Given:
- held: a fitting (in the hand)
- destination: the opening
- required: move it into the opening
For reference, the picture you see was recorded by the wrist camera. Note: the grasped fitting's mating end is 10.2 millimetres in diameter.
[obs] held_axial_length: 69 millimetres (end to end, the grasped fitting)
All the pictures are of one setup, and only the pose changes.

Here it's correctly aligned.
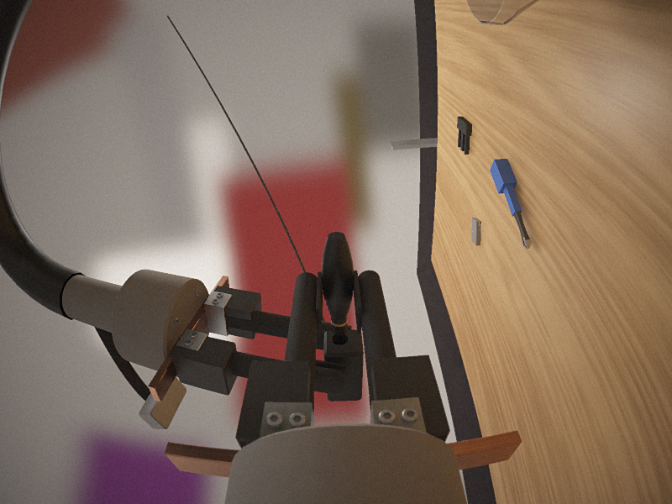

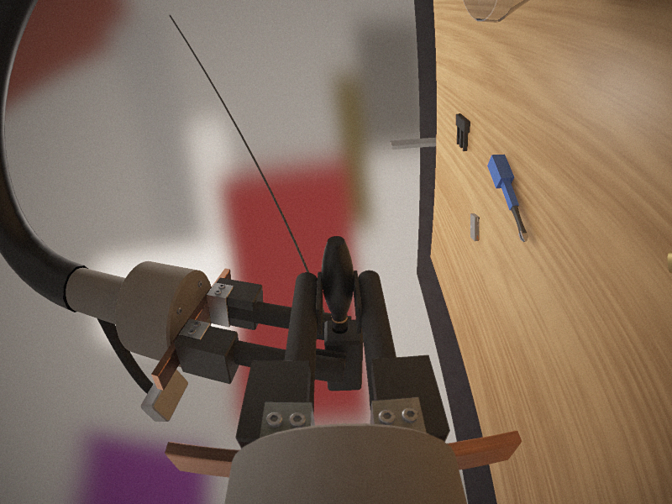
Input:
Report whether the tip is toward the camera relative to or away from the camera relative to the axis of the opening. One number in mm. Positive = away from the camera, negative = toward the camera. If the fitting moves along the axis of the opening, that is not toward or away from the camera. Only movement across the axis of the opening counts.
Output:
-2.7
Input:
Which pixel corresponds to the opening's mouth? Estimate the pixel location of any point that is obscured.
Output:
(339, 328)
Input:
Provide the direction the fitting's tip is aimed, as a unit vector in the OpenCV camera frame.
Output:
[0.04, 0.79, 0.61]

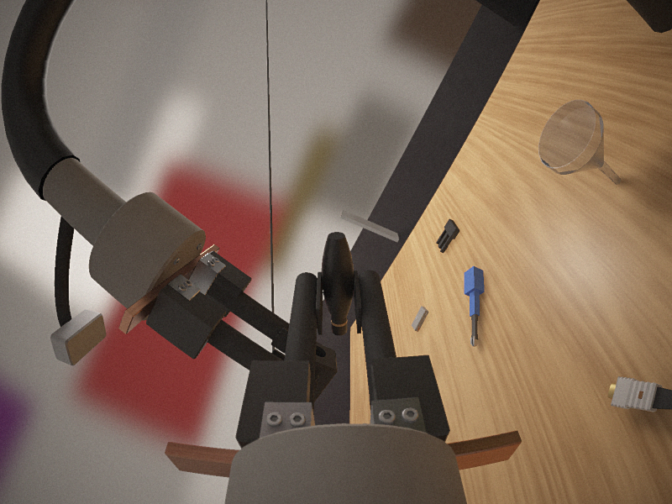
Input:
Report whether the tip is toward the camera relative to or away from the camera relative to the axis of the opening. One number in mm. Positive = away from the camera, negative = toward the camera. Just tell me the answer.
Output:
-2.2
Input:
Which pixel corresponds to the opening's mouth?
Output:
(318, 351)
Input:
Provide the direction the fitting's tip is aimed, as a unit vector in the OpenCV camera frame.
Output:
[0.03, 0.87, 0.49]

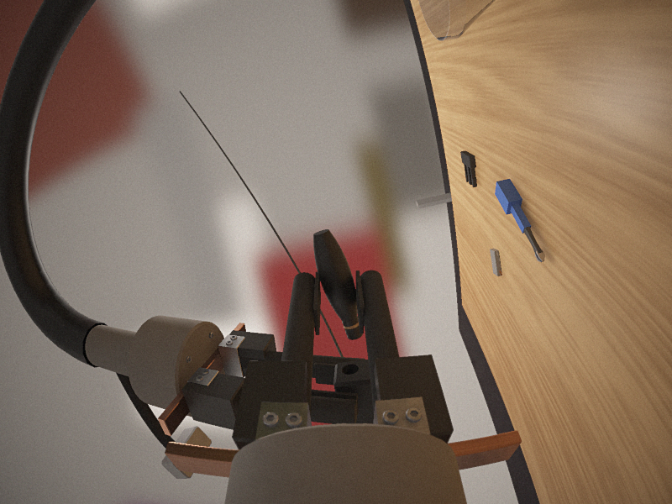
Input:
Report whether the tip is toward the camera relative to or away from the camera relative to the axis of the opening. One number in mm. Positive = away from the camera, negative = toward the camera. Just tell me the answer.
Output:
4.0
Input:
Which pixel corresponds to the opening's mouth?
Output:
(350, 369)
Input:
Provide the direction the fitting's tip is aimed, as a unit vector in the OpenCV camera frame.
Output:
[0.30, 0.92, 0.25]
